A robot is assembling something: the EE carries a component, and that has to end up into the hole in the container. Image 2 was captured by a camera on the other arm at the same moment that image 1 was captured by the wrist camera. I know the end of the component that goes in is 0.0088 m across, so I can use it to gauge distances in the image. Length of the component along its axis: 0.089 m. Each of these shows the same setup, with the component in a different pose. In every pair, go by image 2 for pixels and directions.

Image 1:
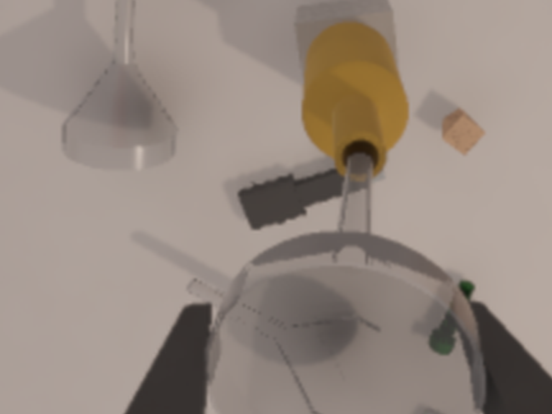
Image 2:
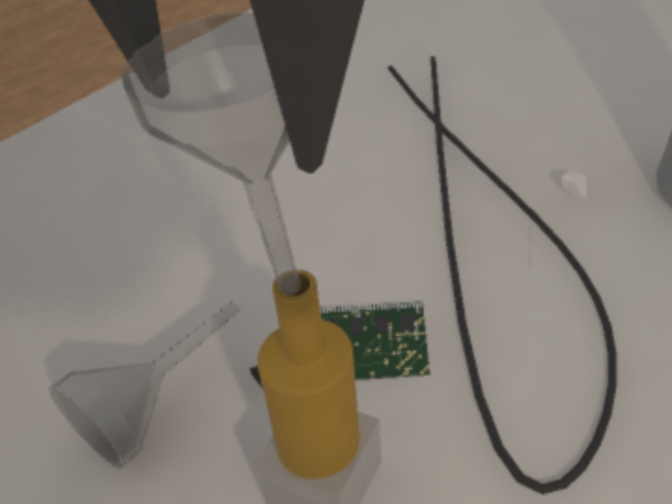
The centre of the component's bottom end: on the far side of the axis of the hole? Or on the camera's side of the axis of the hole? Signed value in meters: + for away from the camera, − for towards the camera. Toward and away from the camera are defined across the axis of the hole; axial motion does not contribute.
-0.0013

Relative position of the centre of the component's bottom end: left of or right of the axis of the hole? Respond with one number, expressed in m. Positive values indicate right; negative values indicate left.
-0.0015
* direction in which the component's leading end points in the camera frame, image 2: [0.06, 0.74, 0.67]

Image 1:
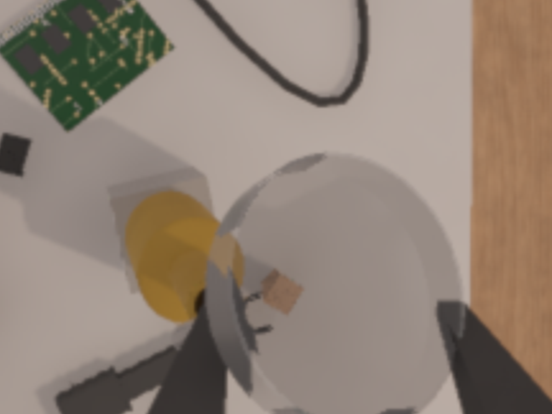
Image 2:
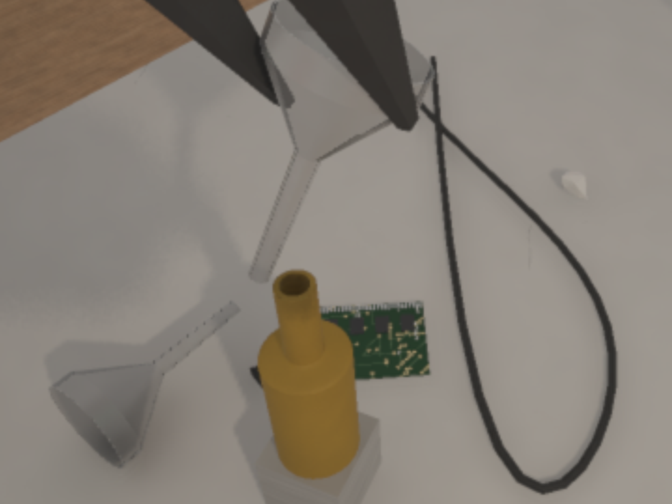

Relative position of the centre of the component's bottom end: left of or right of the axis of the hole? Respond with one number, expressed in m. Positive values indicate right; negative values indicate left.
-0.0111
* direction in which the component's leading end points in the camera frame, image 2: [-0.42, 0.79, 0.44]

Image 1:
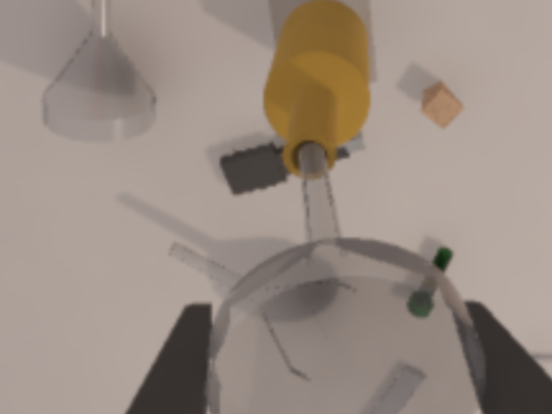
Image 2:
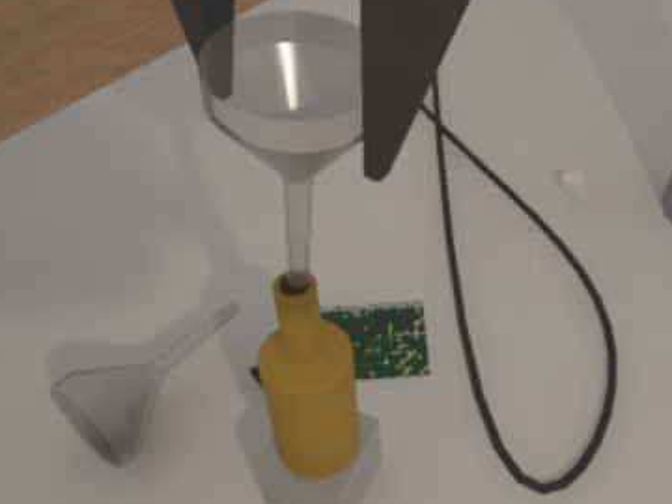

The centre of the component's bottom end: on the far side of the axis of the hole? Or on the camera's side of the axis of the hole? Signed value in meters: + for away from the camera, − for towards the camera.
0.0006

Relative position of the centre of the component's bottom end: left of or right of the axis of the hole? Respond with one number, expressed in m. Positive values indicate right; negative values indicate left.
0.0016
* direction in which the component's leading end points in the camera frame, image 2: [-0.14, 0.69, 0.71]

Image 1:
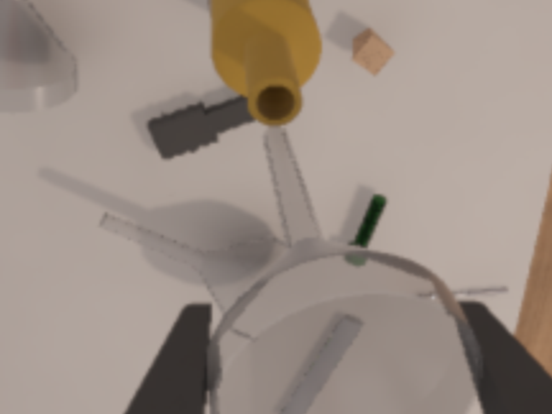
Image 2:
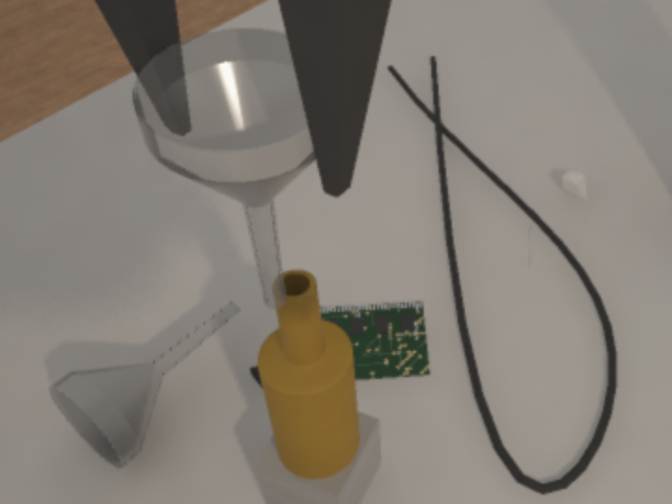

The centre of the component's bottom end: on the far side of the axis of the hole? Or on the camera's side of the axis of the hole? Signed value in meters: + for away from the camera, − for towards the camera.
-0.0066

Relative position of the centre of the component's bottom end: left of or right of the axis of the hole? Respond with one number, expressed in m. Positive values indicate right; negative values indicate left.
-0.0071
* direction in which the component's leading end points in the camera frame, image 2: [-0.07, 0.68, 0.73]

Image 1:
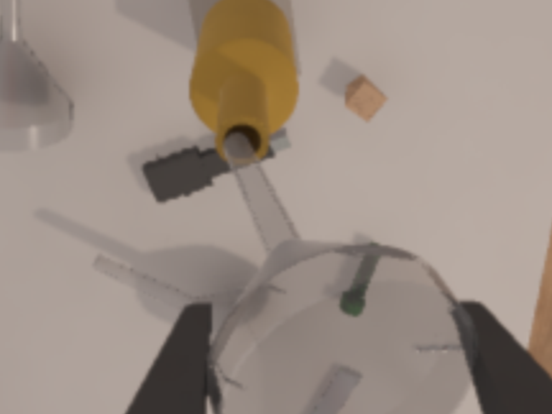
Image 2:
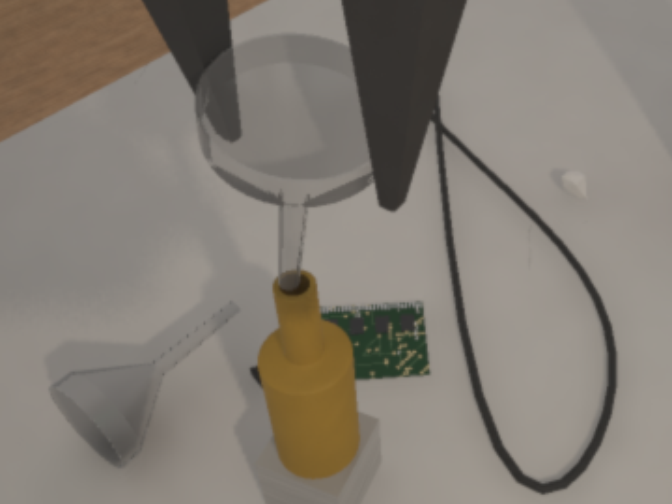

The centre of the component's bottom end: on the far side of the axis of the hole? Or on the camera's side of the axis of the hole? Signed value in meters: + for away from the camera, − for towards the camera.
0.0010

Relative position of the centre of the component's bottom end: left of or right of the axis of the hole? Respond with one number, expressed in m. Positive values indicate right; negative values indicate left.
-0.0017
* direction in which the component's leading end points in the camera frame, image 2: [-0.21, 0.57, 0.80]
